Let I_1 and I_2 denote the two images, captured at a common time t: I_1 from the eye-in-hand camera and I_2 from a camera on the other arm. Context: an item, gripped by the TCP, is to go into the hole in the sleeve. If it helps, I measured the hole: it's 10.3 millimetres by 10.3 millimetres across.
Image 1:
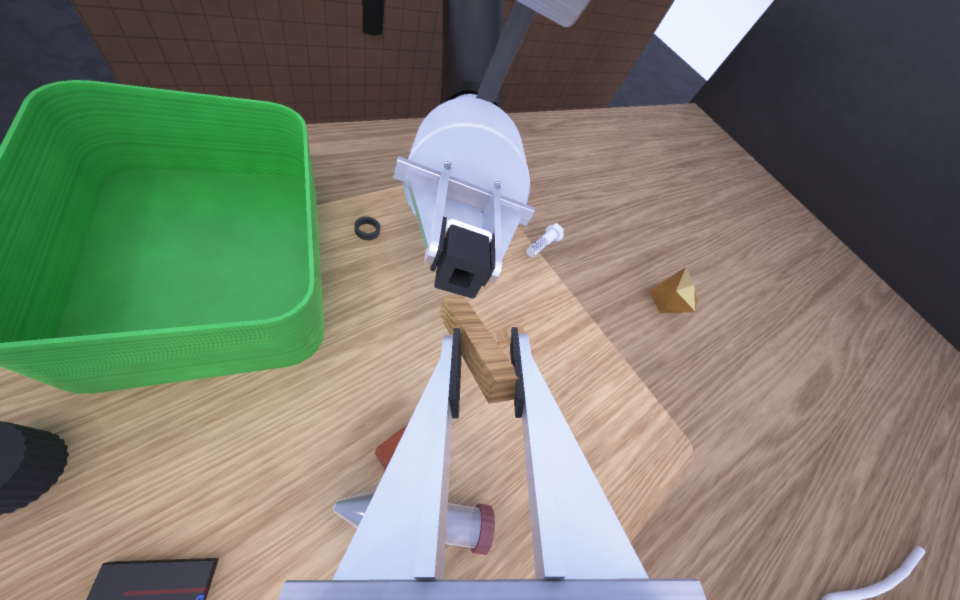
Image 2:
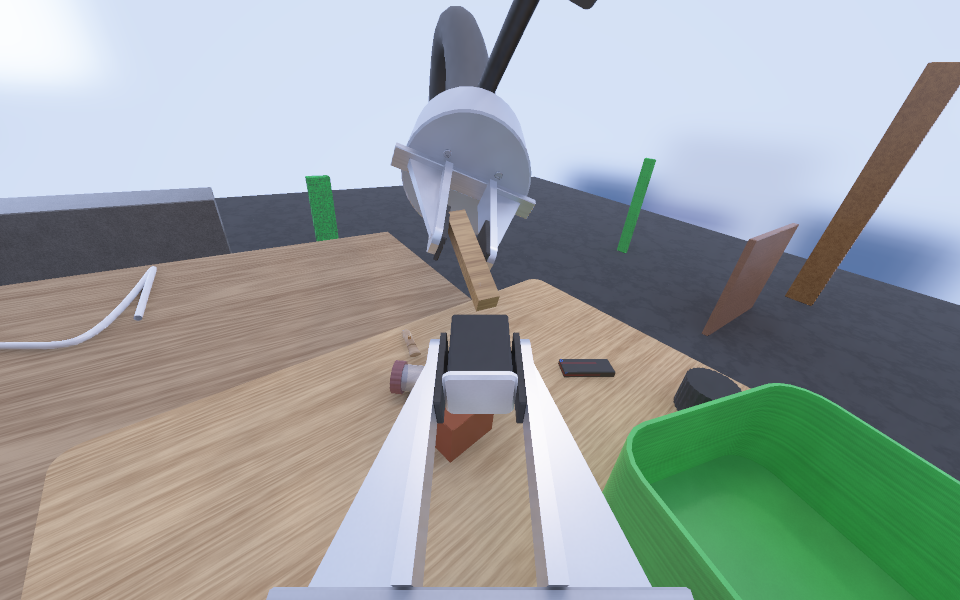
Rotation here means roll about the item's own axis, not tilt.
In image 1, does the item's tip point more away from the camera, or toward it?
away
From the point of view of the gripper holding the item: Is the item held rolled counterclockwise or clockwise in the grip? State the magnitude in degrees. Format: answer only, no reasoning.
17 deg clockwise
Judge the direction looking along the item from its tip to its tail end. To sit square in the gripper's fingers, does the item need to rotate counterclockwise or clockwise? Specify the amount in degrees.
17 deg clockwise
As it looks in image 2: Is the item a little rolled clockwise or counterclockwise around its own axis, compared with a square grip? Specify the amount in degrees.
17 deg counterclockwise
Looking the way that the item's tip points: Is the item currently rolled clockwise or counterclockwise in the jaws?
clockwise
